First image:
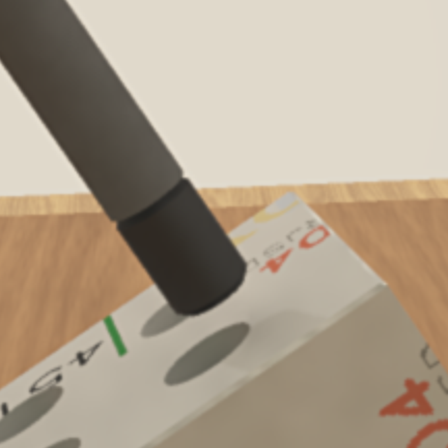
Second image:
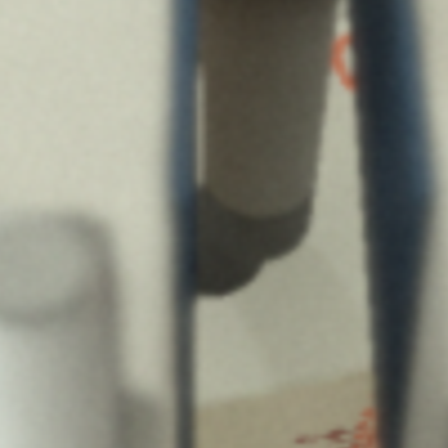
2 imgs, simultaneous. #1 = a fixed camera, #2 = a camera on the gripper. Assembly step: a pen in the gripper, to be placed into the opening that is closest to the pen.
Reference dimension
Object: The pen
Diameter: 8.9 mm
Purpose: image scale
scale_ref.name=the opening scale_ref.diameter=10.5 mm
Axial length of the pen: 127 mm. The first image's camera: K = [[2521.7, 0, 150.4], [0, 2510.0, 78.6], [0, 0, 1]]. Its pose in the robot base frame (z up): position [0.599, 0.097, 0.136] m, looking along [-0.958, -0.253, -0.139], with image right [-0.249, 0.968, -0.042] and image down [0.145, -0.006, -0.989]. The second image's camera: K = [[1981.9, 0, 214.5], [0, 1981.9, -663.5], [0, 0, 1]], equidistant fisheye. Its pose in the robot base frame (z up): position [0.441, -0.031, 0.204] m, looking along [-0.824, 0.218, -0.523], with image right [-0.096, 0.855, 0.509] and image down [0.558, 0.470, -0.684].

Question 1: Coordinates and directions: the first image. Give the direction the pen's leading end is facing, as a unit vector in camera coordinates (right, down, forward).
[0.55, 0.81, 0.18]
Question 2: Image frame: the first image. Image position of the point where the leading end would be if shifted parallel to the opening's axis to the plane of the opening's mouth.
[240, 331]
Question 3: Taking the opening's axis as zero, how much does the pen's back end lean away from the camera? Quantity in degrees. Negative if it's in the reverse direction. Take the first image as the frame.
0.0
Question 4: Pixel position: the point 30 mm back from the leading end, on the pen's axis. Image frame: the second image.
[265, 75]
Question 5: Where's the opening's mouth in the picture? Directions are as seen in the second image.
[207, 240]
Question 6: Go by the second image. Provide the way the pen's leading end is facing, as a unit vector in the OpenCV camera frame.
[0.00, 0.71, 0.71]
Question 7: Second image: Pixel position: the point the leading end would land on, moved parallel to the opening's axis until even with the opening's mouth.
[256, 234]
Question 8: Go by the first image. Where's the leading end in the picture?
[216, 295]
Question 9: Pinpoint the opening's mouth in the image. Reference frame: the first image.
[206, 353]
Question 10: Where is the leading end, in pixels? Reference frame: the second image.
[257, 217]
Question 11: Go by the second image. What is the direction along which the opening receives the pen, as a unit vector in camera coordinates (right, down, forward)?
[0.00, 0.71, 0.71]
